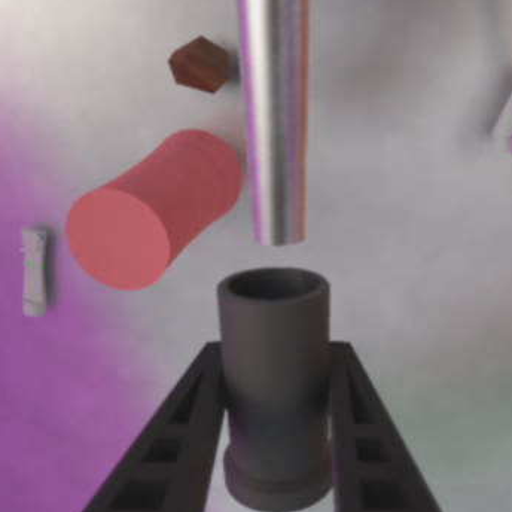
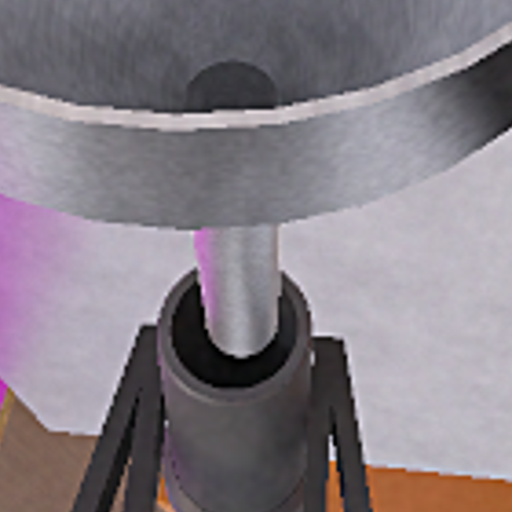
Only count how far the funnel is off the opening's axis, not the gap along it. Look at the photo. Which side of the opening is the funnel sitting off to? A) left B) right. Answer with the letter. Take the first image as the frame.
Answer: B
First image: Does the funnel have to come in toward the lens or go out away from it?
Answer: out
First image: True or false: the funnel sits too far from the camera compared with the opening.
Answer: False
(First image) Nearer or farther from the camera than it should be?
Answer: nearer
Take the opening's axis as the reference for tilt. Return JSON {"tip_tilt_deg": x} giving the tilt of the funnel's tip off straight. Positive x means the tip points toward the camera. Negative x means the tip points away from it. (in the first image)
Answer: {"tip_tilt_deg": -5}
